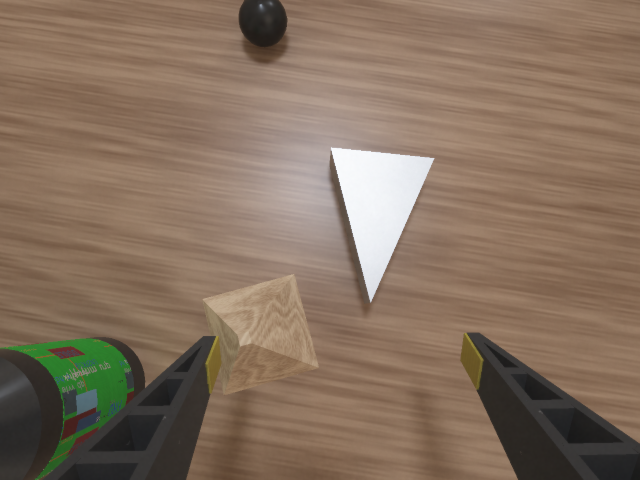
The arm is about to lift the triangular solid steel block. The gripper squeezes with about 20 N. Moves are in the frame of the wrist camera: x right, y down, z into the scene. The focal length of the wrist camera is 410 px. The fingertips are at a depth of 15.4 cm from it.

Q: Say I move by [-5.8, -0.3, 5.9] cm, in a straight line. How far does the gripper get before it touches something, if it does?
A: About 6.1 cm
